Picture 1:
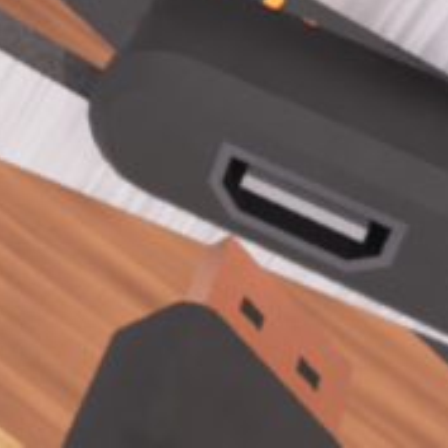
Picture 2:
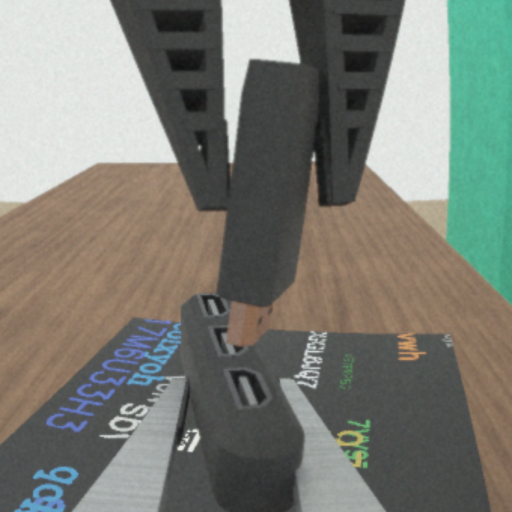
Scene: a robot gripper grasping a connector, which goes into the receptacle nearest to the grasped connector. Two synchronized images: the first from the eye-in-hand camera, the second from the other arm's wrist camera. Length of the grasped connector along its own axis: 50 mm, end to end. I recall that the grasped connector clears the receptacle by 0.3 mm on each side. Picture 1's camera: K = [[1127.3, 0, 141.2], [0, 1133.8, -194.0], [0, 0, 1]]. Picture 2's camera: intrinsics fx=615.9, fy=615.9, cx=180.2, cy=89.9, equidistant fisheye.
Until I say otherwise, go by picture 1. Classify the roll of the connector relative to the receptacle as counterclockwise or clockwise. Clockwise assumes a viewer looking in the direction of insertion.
Clockwise
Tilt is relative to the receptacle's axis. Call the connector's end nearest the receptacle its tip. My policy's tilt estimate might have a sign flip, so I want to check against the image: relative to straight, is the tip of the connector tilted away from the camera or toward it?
The tip is tilted toward the camera.
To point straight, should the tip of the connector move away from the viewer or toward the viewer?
away
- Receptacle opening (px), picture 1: (301, 213)
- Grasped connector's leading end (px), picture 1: (272, 307)
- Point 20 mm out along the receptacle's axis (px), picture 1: (246, 392)
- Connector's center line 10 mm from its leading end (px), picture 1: (236, 419)
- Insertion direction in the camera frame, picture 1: [0.32, -0.30, 0.90]
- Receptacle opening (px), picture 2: (248, 386)
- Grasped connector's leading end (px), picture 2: (250, 334)
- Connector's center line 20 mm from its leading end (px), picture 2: (265, 231)
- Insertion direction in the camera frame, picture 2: [0.00, 1.00, 0.03]
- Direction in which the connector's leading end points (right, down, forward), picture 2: [-0.11, 0.99, 0.01]
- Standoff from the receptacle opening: 1.15 cm
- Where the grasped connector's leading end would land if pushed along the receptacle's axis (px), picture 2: (248, 387)
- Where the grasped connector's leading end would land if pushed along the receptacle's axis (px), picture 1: (301, 213)
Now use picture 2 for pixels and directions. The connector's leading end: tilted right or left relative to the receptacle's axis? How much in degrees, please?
6° left
